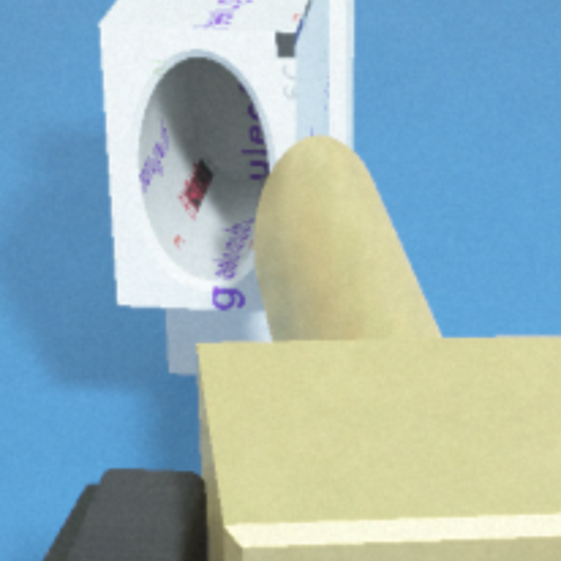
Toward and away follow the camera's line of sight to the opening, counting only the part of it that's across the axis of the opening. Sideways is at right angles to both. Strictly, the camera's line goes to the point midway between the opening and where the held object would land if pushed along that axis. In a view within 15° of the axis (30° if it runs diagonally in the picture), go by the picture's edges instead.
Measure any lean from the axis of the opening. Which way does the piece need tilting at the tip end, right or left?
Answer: Right
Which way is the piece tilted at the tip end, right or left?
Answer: Left
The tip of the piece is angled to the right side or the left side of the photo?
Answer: It is angled to the left side.
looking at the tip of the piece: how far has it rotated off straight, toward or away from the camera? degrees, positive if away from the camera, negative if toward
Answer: +4°
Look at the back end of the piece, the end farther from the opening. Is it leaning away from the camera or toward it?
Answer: Toward it
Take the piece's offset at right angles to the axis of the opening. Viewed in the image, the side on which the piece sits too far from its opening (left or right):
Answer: Right
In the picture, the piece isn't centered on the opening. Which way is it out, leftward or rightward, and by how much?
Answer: Rightward, 15 mm
